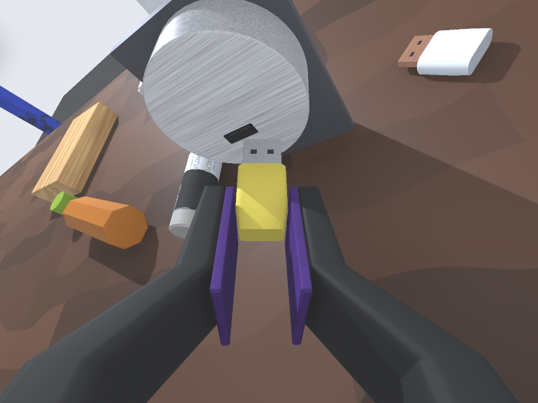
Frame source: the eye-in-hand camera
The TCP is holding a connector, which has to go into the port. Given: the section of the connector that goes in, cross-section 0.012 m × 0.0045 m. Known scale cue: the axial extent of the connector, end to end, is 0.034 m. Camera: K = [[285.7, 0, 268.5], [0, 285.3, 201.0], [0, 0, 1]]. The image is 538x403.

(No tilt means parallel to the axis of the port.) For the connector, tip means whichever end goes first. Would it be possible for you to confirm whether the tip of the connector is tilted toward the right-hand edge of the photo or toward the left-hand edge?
It is tilted toward the left-hand edge.
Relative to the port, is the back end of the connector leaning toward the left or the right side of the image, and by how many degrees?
Toward the right side, 3 degrees
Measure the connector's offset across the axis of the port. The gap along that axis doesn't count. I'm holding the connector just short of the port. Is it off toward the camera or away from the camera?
It's off toward the camera.
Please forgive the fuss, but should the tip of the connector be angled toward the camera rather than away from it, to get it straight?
Yes
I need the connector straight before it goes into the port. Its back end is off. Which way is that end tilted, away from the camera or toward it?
Toward the camera.
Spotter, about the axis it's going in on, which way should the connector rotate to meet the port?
Counterclockwise
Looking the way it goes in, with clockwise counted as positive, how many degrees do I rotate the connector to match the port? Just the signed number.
-34
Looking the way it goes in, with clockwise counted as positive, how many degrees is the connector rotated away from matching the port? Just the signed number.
+34
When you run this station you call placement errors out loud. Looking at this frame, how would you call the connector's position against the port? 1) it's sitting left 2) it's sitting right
2
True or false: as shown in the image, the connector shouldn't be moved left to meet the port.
False
